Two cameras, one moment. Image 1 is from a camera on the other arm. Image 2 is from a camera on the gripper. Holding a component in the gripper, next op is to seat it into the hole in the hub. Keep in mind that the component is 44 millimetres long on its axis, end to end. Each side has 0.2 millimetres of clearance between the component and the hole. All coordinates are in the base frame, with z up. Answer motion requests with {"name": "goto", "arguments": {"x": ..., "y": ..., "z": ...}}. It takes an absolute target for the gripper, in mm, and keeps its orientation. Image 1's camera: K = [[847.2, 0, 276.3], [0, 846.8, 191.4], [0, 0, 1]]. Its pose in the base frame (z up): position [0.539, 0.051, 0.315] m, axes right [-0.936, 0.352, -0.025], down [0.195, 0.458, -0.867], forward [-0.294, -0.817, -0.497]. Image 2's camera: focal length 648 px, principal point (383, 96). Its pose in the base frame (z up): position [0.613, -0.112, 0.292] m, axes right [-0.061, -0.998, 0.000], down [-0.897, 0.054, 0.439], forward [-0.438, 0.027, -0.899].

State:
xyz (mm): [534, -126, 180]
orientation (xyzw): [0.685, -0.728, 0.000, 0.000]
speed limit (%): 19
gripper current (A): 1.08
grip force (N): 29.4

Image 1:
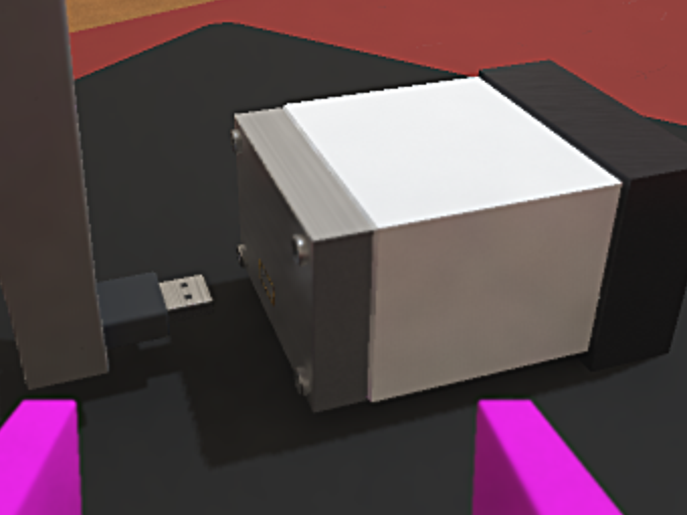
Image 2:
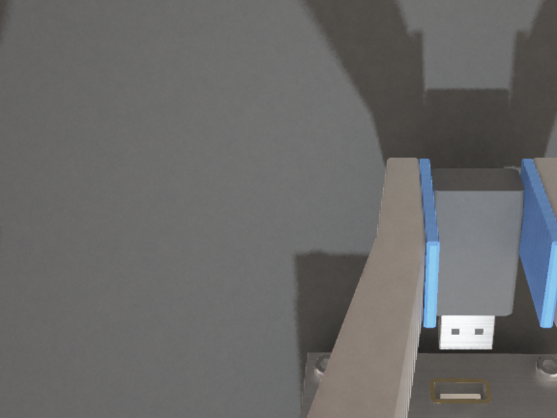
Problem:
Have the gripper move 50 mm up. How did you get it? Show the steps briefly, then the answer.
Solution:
Now at [534, -126, 180]
Move by [0, 0, 50]
x: 534 + 0 = 534
y: -126 + 0 = -126
z: 180 + 50 = 230
Answer: {"name": "goto", "arguments": {"x": 534, "y": -126, "z": 230}}
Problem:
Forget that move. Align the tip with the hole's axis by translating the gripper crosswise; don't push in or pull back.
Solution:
{"name": "goto", "arguments": {"x": 534, "y": -126, "z": 180}}
